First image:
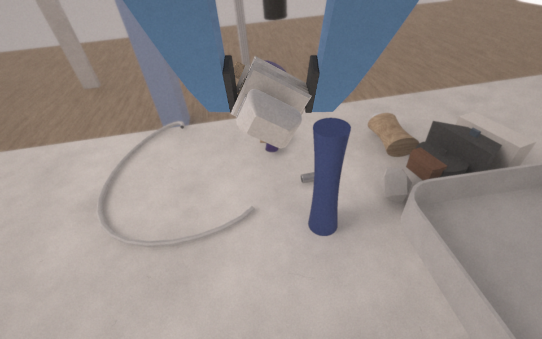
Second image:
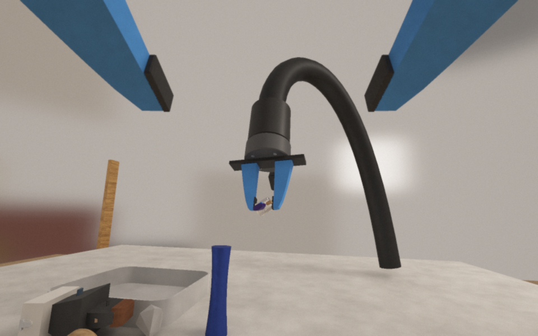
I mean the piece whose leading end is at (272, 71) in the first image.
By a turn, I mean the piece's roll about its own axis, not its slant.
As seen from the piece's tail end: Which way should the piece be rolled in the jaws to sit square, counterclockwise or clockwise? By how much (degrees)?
Counterclockwise, 26.7 degrees

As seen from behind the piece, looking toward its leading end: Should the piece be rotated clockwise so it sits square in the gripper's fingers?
No

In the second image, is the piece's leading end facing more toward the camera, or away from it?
Toward

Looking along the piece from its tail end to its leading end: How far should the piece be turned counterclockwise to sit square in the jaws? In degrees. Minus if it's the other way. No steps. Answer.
26.7

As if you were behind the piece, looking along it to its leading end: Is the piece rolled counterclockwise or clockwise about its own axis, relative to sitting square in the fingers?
Clockwise
